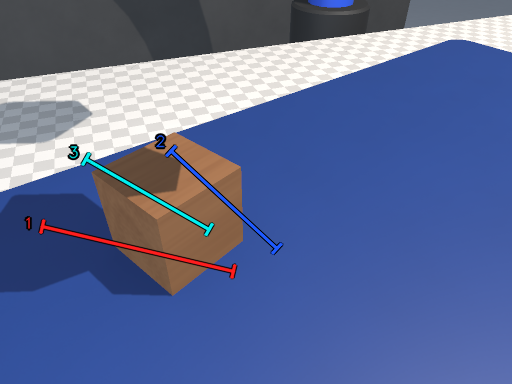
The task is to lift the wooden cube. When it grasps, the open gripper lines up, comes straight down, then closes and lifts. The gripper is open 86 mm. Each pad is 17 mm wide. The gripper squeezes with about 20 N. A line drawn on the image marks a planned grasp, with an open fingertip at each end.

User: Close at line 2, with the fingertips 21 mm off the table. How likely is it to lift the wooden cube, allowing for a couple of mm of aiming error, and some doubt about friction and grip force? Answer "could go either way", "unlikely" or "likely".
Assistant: likely
